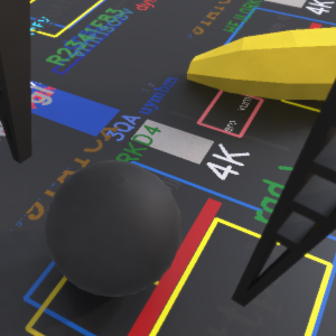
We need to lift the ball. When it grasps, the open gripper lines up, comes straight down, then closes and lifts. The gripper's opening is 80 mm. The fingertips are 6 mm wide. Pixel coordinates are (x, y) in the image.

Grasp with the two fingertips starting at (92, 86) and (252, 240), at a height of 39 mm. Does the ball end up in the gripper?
No.
